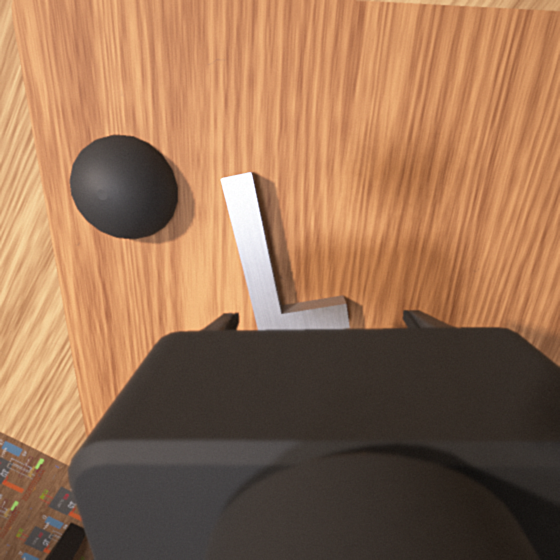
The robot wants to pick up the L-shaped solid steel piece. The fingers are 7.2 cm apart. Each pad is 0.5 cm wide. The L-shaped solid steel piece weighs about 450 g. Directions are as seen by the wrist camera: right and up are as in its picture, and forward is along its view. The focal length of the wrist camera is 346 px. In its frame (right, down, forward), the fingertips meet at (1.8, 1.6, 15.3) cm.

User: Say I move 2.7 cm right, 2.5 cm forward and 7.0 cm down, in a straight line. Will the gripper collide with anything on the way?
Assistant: No.

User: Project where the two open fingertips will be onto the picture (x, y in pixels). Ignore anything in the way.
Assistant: (296, 446) and (438, 447)

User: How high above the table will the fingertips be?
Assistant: 11.4 cm

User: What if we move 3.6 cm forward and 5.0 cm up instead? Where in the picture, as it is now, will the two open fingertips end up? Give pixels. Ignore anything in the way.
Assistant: (247, 220) and (379, 216)

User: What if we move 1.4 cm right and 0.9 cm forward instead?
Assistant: (271, 314) and (426, 312)

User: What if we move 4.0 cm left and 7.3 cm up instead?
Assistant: (151, 154) and (312, 148)

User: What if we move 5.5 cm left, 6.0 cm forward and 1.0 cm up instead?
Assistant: (161, 291) and (277, 289)

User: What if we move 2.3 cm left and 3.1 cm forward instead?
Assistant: (202, 310) and (337, 308)

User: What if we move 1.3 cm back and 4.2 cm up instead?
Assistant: (235, 219) and (413, 213)

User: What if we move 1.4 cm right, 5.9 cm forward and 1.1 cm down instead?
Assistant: (273, 325) and (391, 323)

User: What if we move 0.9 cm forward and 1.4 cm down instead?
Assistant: (241, 343) and (395, 341)
